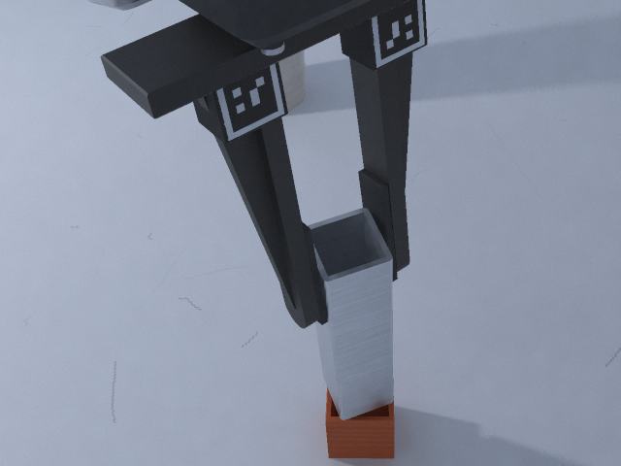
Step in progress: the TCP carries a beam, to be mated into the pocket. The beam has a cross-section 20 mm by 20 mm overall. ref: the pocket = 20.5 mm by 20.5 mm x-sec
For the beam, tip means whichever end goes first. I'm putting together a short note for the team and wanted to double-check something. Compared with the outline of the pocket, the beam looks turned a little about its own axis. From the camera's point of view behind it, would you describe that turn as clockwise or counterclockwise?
Counterclockwise

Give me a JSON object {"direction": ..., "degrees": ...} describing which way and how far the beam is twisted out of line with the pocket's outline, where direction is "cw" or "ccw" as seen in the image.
{"direction": "ccw", "degrees": 21}

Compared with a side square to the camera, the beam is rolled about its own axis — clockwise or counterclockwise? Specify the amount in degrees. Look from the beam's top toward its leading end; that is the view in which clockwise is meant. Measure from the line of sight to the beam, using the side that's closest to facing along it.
counterclockwise, 17°

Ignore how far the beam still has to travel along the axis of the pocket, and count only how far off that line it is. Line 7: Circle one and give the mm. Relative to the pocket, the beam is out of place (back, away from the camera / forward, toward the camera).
Forward, toward the camera, 1.6 mm

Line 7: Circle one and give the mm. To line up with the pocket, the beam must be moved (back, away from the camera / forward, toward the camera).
Back, away from the camera, 1.6 mm

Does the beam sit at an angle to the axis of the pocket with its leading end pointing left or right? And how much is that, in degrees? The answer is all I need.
right, 1°

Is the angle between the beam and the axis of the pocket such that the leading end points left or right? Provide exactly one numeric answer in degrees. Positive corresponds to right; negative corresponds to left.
1

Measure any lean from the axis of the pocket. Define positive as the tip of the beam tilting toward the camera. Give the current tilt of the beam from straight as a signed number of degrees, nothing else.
-12

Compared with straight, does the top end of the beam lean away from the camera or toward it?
toward

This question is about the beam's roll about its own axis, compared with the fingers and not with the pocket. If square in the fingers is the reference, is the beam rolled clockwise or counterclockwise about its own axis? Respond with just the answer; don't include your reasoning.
clockwise

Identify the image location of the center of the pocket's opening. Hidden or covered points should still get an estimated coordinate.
(360, 393)

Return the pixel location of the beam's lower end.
(357, 387)

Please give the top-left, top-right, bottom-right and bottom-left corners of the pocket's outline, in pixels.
(332, 371), (387, 371), (388, 416), (330, 416)

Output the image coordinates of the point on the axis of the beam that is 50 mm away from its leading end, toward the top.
(351, 313)

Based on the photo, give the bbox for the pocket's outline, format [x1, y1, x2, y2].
[330, 371, 388, 416]

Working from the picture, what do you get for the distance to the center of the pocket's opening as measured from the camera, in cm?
30.9 cm

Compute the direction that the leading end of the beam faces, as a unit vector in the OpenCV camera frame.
[0.08, 0.61, 0.79]

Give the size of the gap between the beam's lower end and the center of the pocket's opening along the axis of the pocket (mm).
5.4 mm

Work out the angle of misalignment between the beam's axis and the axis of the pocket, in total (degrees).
12°
